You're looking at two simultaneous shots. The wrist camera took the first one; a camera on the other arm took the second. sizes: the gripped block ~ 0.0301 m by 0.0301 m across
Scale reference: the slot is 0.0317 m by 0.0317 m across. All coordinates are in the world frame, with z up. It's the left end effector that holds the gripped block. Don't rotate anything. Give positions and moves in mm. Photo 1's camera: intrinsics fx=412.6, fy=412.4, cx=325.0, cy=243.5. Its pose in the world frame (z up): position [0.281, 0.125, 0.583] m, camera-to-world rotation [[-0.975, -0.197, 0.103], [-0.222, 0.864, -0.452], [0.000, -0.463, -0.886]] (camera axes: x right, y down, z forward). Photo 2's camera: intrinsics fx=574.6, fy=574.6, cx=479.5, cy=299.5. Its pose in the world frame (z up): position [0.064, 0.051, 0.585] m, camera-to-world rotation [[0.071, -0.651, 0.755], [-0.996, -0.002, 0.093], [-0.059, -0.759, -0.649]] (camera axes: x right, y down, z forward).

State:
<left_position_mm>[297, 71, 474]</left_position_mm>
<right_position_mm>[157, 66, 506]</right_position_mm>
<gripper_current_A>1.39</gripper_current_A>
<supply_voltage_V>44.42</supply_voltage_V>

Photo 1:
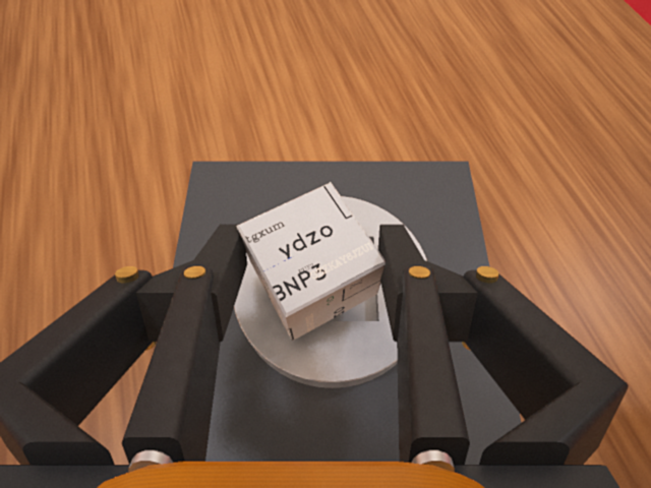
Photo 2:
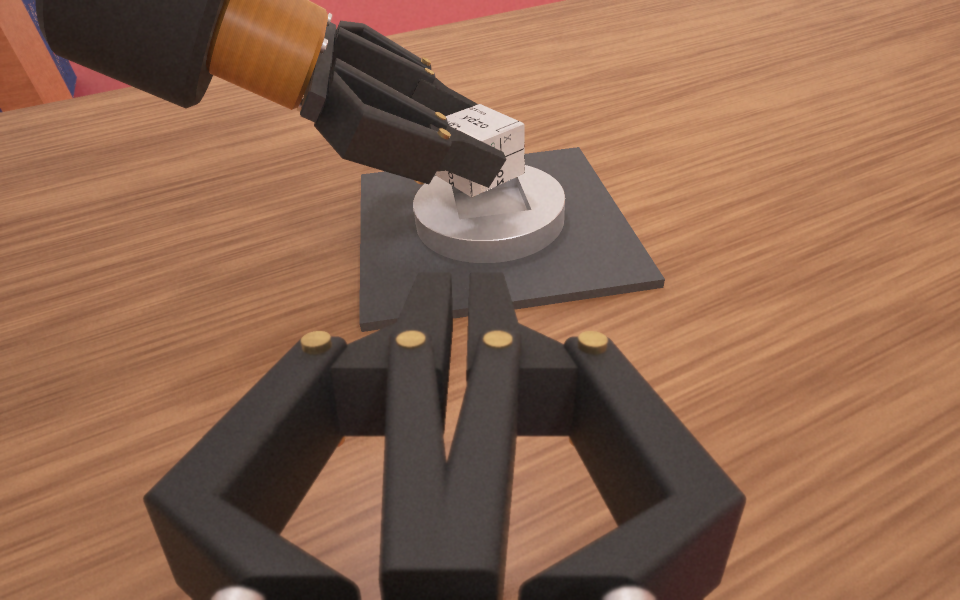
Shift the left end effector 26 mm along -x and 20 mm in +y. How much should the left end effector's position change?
[-26, 20, 0]

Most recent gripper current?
1.39 A

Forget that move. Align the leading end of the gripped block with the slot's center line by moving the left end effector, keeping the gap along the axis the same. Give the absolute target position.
[292, 66, 474]
